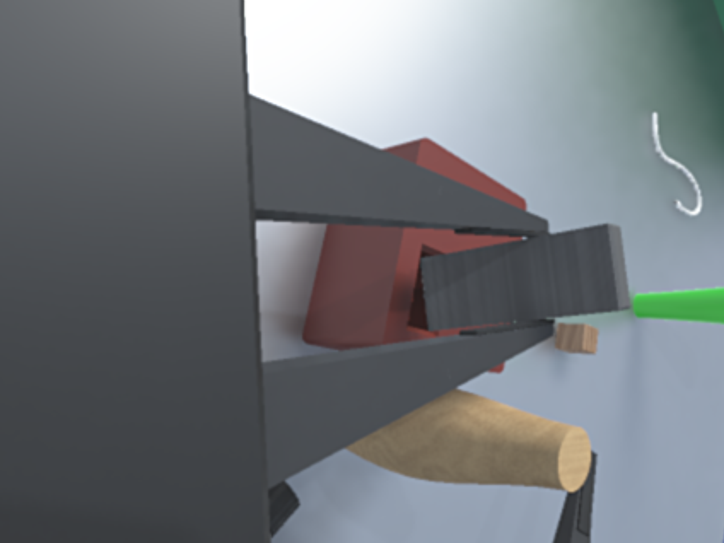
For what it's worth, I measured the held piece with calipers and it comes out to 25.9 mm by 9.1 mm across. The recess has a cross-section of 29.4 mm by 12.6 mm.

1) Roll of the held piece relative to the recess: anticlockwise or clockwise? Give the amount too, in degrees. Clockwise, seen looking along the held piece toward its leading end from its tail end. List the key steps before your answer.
Across its leading end, its midline runs from [426, 261] to [434, 327]
Matched to the recess, that would run from [433, 263] to [428, 327]
So it's rolled about 17° anticlockwise
=> 17 degrees anticlockwise
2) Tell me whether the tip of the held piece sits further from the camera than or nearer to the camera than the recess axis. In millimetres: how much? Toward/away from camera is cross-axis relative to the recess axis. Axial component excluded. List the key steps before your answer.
Leading end at [430, 294], recess at [430, 291]
Gap along the axis ≈ 9.4 mm
Pushed straight in, it lands at [413, 294]
Its miss has a component of 17.0 px nearer to the camera
Scale that way ≈ 1.98 px/mm
Offset = 17.0 / 1.98 = 8.6 mm
=> 8.6 mm nearer
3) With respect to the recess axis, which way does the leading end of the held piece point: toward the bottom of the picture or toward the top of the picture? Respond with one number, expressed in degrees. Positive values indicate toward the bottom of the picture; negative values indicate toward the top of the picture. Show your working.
Leading end at [430, 294]
50 mm back along its center line: [554, 276]
If it were straight, that would be at [544, 292]
The difference has a component of 15.7 px toward the top of the picture
At about 3.21 px/mm, that's 15.7 / 3.21 = 4.9 mm
Its tail end leans asin(4.9 / 50) = 6° that way, so its leading end points toward the bottom of the picture
=> +6
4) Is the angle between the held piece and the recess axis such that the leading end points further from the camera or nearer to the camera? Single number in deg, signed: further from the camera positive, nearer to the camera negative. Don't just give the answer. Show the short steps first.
Leading end at [430, 294]
50 mm back along its center line: [554, 276]
If it were straight, that would be at [544, 292]
The difference has a component of 12.7 px further from the camera
At about 1.81 px/mm, that's 12.7 / 1.81 = 7.0 mm
Its tail end leans asin(7.0 / 50) = 8° that way, so its leading end points nearer to the camera
=> -8
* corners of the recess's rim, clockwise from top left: [424, 250], [447, 259], [435, 332], [411, 326]
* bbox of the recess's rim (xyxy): [411, 250, 447, 332]
